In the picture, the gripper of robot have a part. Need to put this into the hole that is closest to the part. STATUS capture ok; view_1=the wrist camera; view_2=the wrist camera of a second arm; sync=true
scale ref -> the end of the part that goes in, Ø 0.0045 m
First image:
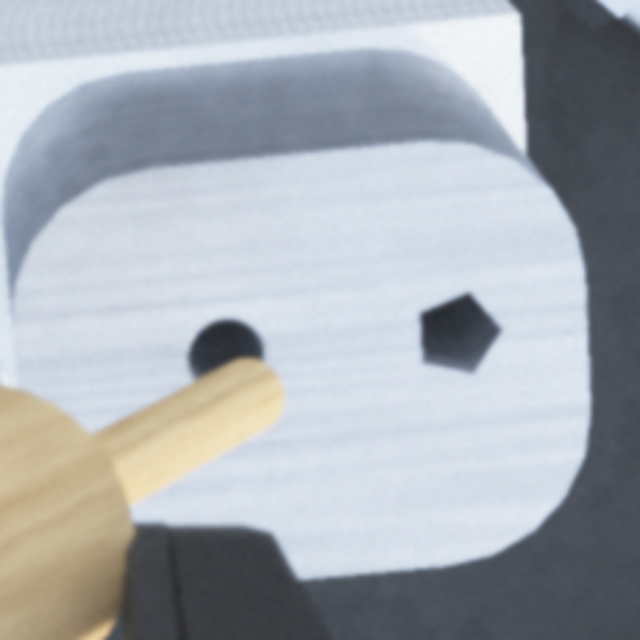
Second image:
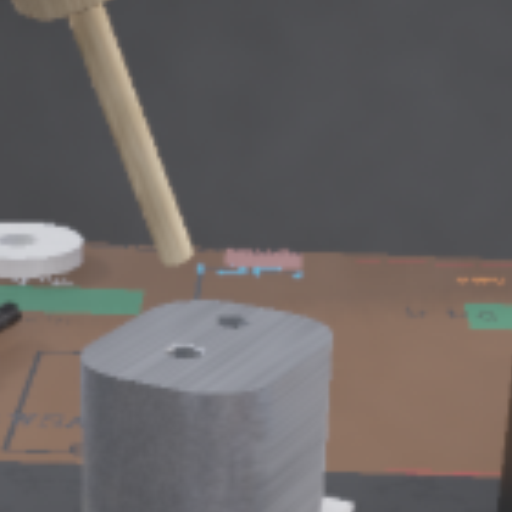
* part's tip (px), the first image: [249, 395]
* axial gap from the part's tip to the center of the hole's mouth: 13.4 mm
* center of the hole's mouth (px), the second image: [184, 351]
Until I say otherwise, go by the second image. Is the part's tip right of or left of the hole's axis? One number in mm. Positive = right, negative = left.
-1.3
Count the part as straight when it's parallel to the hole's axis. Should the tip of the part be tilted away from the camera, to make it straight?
No
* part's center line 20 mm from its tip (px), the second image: [129, 128]
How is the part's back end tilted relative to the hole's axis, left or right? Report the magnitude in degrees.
18° left
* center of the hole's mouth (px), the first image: [226, 356]
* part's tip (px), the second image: [176, 255]
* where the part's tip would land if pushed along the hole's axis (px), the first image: [230, 331]
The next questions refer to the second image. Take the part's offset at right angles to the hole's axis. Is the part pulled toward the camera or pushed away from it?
pushed
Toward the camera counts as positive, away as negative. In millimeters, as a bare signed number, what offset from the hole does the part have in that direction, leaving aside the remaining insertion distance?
-1.1
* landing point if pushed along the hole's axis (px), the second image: [175, 349]
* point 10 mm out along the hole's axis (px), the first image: [241, 404]
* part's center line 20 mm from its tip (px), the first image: [133, 457]
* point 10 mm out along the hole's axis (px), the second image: [186, 281]
